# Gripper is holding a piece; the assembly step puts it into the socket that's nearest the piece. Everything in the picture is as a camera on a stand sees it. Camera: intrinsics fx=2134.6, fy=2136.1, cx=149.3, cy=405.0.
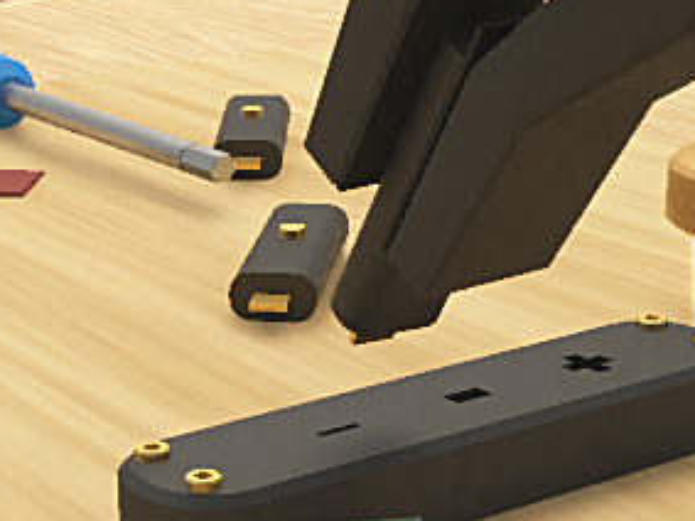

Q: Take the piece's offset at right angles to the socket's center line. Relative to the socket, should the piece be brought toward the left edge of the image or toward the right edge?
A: It should be brought toward the left edge.
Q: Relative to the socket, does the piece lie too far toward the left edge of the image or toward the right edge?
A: It lies too far toward the right edge.
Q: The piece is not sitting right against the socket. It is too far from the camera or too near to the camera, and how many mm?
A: Too far from the camera, by 2.6 mm.
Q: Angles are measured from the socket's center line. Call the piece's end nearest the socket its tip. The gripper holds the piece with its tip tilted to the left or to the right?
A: The tip is tilted to the left.
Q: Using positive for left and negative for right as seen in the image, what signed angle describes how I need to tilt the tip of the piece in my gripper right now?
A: -17°
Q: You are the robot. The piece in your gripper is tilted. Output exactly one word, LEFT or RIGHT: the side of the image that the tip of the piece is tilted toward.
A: LEFT
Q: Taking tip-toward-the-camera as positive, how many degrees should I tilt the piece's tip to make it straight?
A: 26 degrees
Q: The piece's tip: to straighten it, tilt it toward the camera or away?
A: Toward, by 26°.
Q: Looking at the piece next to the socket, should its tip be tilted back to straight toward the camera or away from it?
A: Its tip should be tilted back toward the camera.
